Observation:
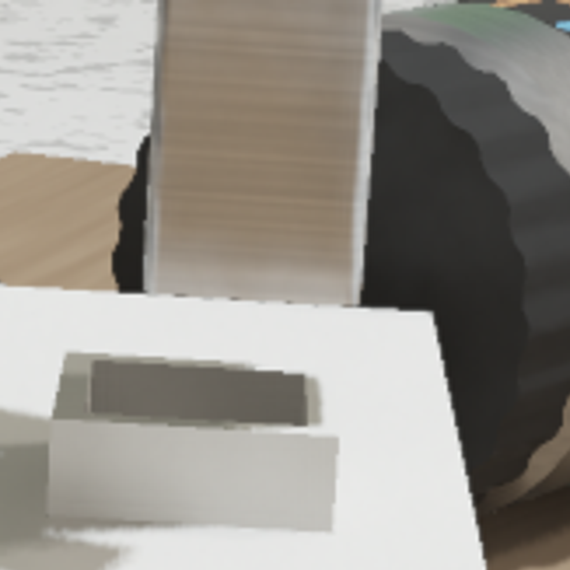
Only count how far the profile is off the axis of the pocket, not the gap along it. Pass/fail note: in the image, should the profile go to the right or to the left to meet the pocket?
To the left
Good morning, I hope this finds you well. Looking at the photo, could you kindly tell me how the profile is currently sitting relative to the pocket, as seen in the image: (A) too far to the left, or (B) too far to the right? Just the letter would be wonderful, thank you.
B
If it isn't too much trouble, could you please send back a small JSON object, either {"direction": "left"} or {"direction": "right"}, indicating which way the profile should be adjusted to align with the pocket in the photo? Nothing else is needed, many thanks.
{"direction": "left"}
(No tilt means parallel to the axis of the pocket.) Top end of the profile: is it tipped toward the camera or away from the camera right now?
toward
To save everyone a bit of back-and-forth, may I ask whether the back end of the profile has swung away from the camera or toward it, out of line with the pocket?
Toward
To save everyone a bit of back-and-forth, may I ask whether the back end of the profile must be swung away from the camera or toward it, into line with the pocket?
Away
